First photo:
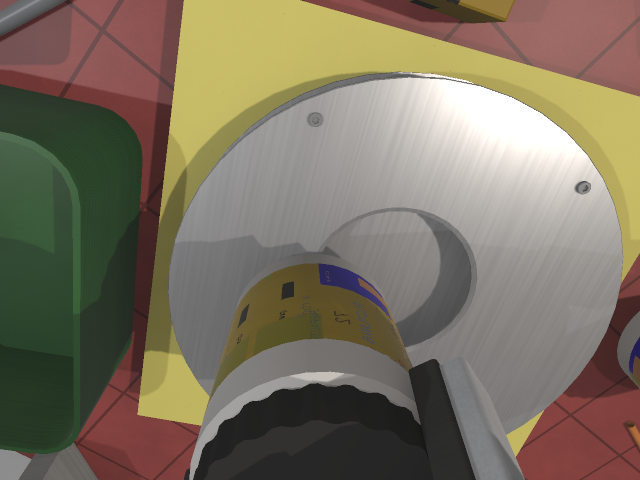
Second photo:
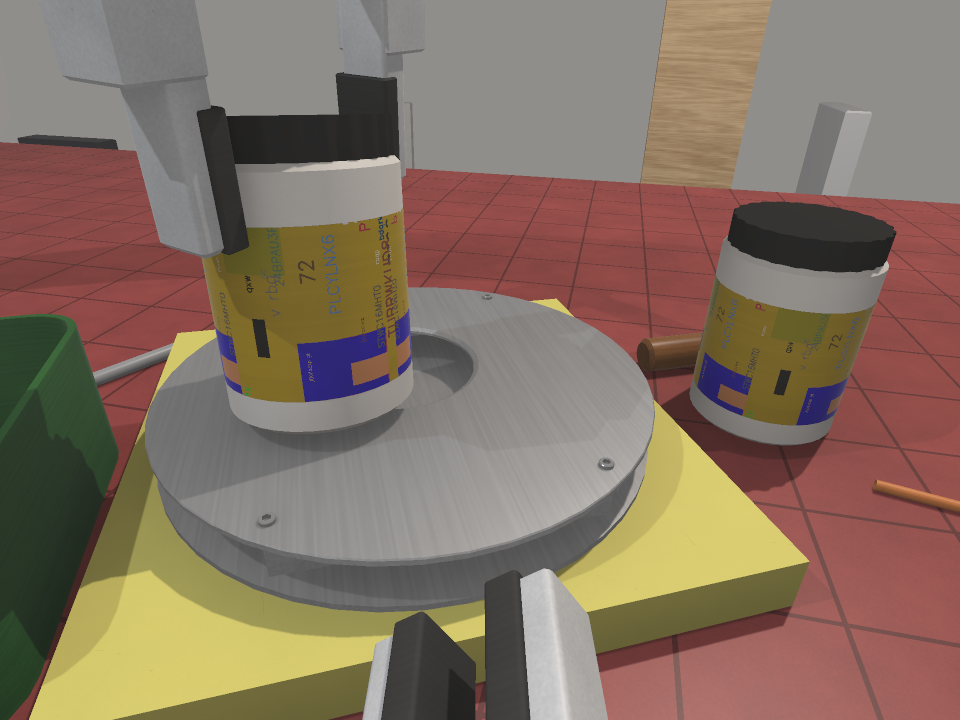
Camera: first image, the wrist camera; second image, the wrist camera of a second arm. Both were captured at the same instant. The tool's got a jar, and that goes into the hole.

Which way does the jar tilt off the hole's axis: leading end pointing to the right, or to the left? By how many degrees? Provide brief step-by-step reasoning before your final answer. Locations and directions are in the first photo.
Leading end at [312, 324]
50 mm back along its center line: [316, 402]
If it were straight, that would be at [311, 416]
The difference has a component of 6.8 px to the right
At about 3.14 px/mm, that's 6.8 / 3.14 = 2.2 mm
Its tail end leans asin(2.2 / 50) = 3° that way, so its leading end points to the left
Answer: left, 3°
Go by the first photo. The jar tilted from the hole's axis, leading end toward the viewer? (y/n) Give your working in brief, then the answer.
If it were straight, the jar would be seen about 35° from end-on
It's seen about 29° from end-on
Its tail end leans 35 - 29 = 6° toward the viewer, so its leading end points away from the viewer
Answer: no
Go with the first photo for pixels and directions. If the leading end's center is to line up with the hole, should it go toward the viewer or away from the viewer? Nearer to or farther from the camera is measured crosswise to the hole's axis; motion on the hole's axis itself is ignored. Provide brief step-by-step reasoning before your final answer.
The first photo: leading end at [312, 324], hole at [392, 286]
The second photo: leading end at [325, 393], hole at [394, 363]
Let g be the gap along the axis, d the offset away from the first photo's camera, and s the offset to the right in the first photo
s ≈ -35.2 mm
In the first photo it looks 5.6 mm out along the axis: 0.53 g + 0.83 d + 0.15 s = 5.6
In the second photo it looks -9.6 mm out along the axis: 0.88 g - 0.42 d + 0.24 s = -9.6
Solving: g = 3.8 mm, d = 10.7 mm
Answer: toward
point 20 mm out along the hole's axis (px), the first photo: [400, 314]
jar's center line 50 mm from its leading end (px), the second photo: [308, 258]
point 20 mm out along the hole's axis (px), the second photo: [391, 319]
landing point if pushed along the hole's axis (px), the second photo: [326, 401]
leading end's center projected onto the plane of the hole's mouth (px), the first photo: [312, 319]
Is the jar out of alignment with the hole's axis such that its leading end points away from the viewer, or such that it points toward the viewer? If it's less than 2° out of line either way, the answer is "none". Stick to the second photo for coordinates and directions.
toward
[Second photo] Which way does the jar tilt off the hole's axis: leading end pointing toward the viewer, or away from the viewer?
toward
